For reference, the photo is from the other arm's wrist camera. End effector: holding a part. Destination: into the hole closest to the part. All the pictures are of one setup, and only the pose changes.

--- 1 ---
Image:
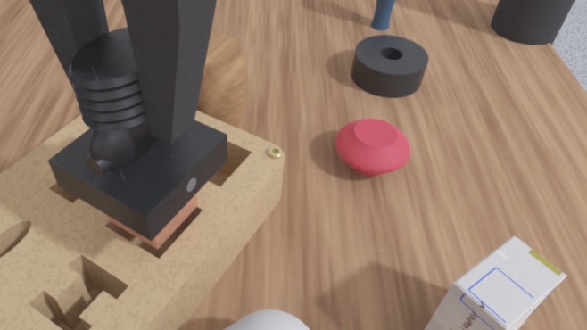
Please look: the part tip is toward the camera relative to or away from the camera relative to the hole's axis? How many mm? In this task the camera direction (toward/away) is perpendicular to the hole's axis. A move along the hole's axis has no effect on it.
0 mm

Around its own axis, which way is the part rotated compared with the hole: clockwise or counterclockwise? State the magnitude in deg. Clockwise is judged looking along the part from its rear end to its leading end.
0°
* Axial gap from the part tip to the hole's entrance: 2 mm

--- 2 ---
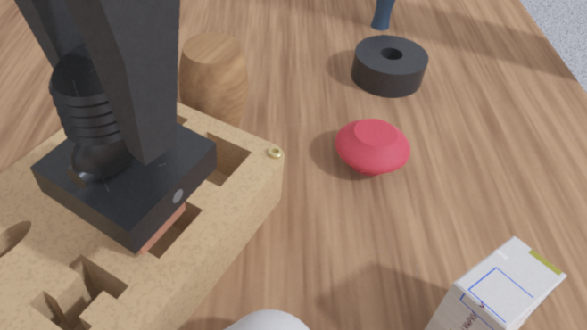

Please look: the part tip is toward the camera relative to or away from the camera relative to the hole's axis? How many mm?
Toward, 2 mm

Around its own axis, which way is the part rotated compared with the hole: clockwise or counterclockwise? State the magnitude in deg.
Clockwise, 1°
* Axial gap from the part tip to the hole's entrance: 4 mm

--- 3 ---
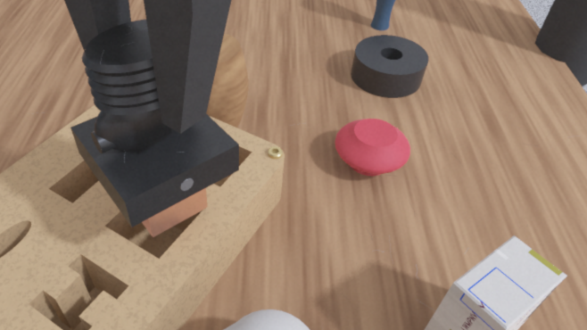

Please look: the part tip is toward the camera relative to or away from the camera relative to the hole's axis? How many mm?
Away, 4 mm

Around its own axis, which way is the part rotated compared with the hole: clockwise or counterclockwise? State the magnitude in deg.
Clockwise, 21°
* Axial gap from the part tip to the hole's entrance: 2 mm

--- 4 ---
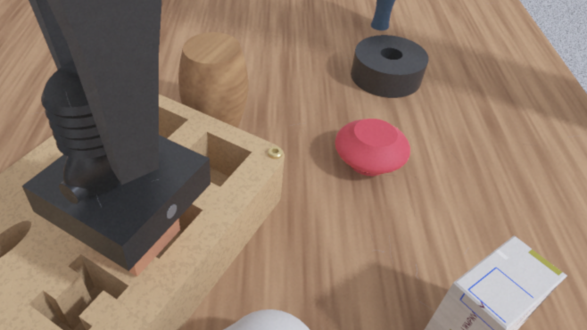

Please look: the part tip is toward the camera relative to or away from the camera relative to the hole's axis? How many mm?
Toward, 8 mm

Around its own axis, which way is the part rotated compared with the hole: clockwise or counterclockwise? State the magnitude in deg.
Counterclockwise, 1°
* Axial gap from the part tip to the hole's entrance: 0 mm

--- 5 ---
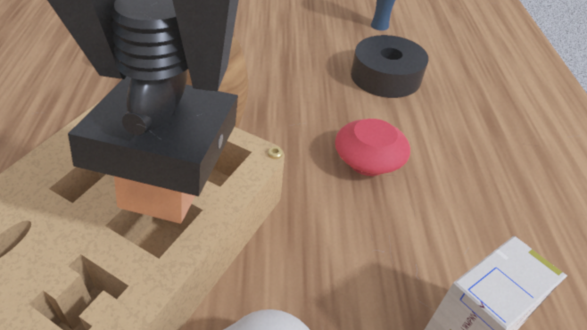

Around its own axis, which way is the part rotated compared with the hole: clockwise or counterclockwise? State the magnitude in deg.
Counterclockwise, 18°
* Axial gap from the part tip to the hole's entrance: 13 mm

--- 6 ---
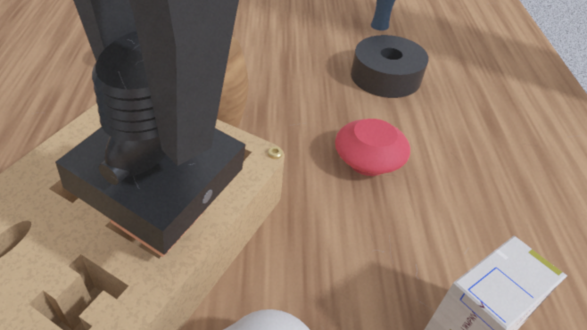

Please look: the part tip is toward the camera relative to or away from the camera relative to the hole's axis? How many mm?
Toward, 7 mm

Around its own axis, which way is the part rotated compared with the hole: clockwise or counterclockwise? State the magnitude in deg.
0°
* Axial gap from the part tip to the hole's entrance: 7 mm

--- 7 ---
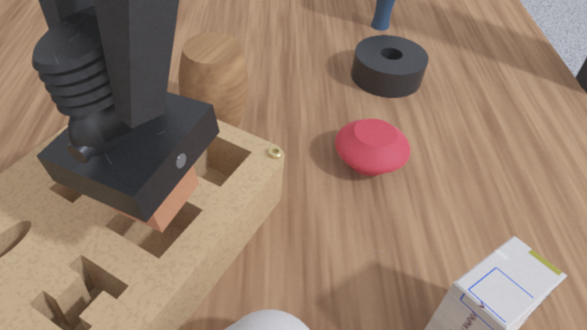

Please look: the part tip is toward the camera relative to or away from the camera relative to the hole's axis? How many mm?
Away, 2 mm

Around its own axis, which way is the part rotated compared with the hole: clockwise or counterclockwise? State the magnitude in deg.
Counterclockwise, 2°
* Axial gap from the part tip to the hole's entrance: 9 mm

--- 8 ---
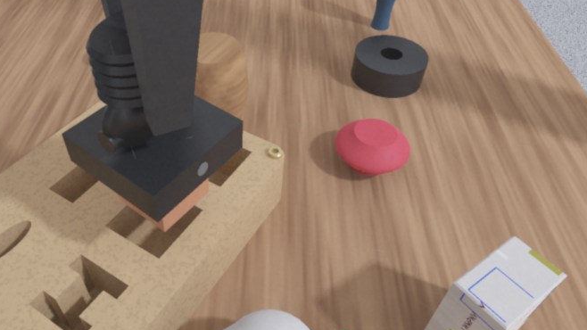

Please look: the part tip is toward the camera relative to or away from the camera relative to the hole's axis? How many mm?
Away, 3 mm

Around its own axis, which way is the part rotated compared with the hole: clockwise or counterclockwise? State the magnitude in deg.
Clockwise, 5°
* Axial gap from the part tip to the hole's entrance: 8 mm
